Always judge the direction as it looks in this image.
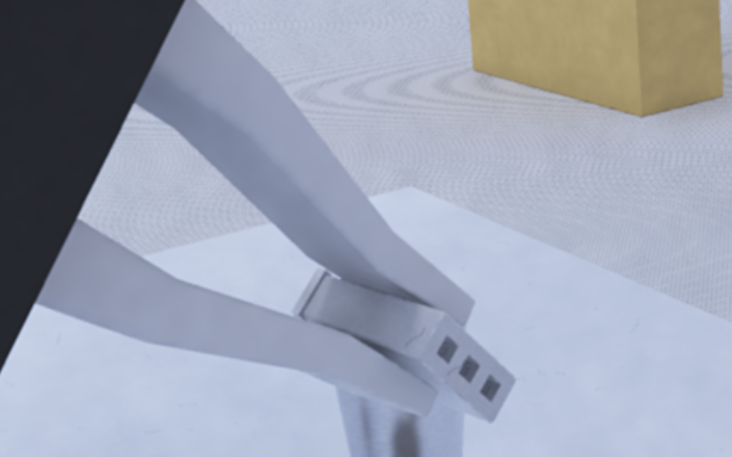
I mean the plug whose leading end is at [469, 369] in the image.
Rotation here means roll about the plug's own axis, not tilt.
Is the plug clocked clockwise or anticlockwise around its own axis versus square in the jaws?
Clockwise
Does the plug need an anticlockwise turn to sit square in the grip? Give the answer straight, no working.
Yes
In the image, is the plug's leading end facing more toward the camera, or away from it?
Toward
